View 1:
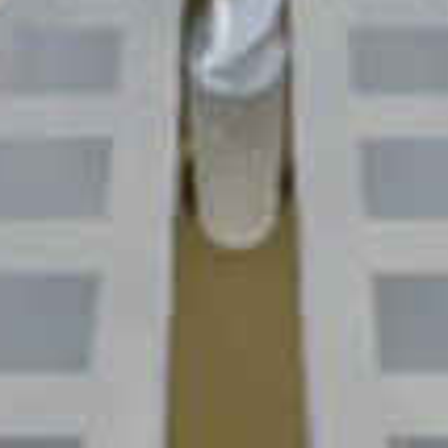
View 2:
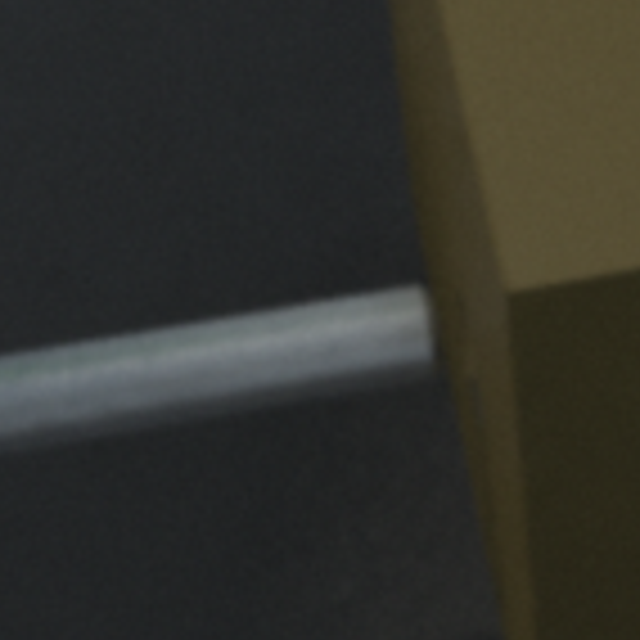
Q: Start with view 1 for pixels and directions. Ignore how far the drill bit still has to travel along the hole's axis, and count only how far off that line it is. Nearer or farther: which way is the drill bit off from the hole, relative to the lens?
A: Nearer

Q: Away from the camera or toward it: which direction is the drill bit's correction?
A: Away from the camera.

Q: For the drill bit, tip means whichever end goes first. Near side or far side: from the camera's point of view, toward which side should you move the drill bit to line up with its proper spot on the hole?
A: Far side

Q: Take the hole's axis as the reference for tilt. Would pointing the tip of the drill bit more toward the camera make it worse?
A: No
